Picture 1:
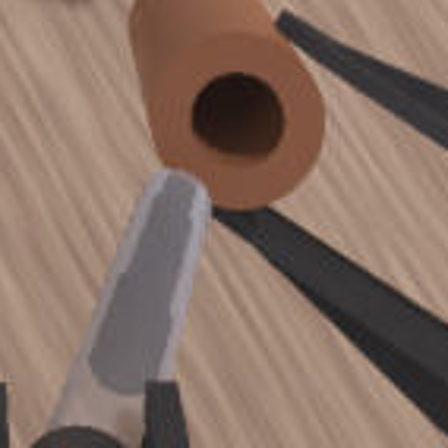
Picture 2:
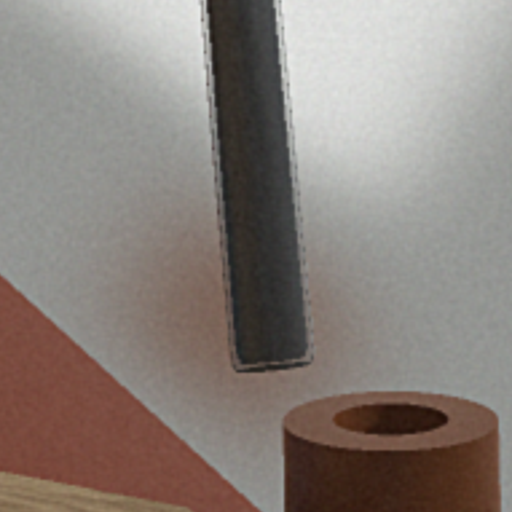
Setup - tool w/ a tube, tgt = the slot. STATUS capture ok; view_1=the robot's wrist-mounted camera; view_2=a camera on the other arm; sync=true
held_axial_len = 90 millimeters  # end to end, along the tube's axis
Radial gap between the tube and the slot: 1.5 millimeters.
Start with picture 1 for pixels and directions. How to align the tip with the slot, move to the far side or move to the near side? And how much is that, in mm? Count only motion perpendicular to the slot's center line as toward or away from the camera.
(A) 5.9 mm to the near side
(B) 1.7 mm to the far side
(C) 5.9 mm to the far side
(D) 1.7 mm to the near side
A

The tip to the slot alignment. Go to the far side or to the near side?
near side

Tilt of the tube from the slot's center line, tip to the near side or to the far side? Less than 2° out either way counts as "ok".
far side

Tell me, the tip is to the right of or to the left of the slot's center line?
left
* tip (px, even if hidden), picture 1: x=175, y=203
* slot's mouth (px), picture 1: x=237, y=120
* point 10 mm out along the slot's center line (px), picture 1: x=246, y=140
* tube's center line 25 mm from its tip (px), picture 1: x=153, y=269
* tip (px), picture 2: x=273, y=367
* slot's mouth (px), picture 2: x=390, y=418
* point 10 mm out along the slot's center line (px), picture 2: x=388, y=319
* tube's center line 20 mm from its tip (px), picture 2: x=256, y=175
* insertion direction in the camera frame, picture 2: [0.02, 1.00, -0.09]
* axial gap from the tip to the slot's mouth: 4.8 mm
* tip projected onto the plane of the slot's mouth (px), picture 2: x=274, y=414
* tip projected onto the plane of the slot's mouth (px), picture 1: x=172, y=192

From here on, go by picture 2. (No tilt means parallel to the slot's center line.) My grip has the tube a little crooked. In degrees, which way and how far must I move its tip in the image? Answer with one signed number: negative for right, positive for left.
5.0°

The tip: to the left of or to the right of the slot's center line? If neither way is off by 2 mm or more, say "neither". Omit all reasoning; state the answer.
left

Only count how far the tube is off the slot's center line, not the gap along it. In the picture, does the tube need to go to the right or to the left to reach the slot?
It needs to go to the right.
